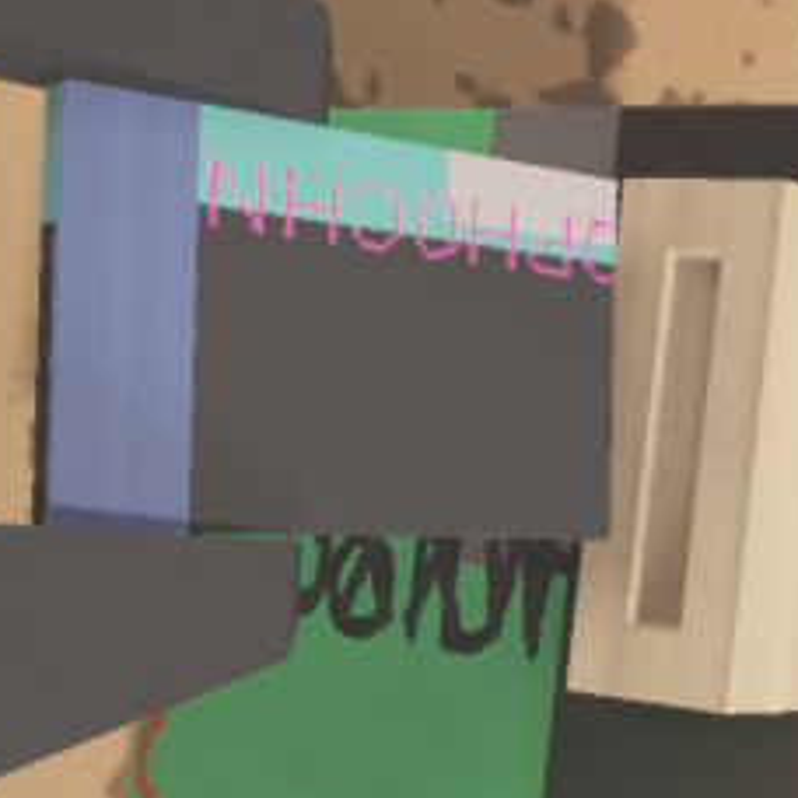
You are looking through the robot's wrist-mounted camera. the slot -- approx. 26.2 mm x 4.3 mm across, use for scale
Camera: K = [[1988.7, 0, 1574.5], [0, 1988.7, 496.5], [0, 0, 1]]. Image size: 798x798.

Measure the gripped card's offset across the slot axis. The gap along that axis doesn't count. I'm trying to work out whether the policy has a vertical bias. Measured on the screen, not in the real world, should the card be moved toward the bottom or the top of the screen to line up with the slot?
Bottom
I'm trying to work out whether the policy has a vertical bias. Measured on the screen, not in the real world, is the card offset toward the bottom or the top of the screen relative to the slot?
Top
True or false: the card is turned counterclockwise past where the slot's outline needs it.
True
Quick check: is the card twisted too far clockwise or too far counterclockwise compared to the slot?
counterclockwise
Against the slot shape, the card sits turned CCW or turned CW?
CCW
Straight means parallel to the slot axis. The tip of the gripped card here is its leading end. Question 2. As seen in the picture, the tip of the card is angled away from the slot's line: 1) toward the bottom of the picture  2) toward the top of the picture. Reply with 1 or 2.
2
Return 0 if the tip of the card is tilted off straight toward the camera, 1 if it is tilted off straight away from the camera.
0
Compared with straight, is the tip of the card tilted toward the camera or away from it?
The tip is tilted 8° toward the camera.
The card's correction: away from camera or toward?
Away from the camera.
